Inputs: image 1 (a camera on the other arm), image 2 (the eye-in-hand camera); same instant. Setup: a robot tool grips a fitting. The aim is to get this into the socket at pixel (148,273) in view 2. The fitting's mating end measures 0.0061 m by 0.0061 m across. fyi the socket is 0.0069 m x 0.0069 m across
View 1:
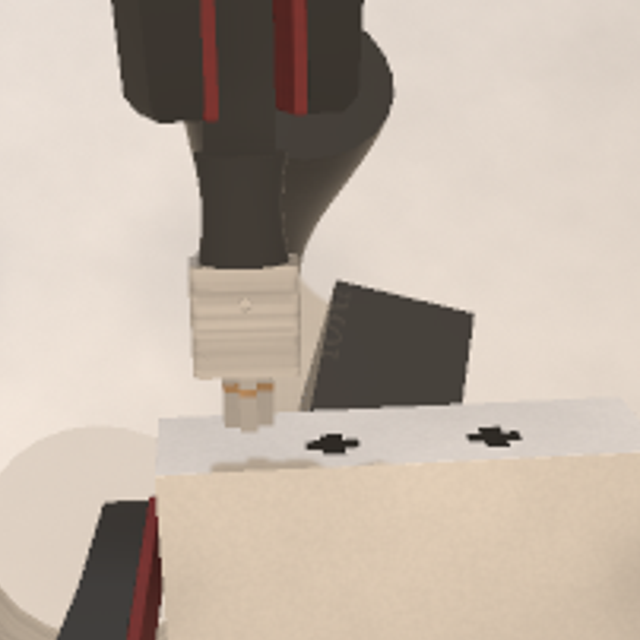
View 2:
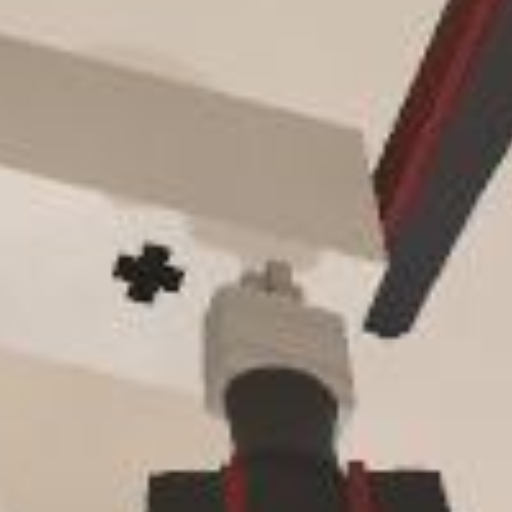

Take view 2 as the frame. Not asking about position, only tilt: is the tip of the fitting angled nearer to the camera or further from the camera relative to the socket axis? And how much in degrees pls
0°

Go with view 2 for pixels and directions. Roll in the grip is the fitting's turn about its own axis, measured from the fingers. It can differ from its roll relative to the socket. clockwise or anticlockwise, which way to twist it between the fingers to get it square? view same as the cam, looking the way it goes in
anticlockwise

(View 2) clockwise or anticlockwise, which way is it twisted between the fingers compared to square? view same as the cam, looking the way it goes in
clockwise

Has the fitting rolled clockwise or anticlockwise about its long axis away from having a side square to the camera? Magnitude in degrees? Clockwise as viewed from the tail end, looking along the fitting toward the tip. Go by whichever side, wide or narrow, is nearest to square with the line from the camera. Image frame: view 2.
25° clockwise
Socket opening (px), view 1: (332, 444)
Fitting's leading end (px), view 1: (249, 423)
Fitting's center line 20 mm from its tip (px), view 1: (243, 262)
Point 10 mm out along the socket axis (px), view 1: (331, 369)
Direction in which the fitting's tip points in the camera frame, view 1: [0.01, 0.91, 0.42]
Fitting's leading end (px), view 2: (269, 285)
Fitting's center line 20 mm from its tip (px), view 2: (280, 404)
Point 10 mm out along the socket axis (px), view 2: (150, 329)
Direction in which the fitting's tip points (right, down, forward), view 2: [0.02, -0.61, 0.80]
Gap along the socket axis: 5 mm
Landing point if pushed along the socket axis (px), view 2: (266, 257)
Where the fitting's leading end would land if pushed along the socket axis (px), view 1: (251, 463)
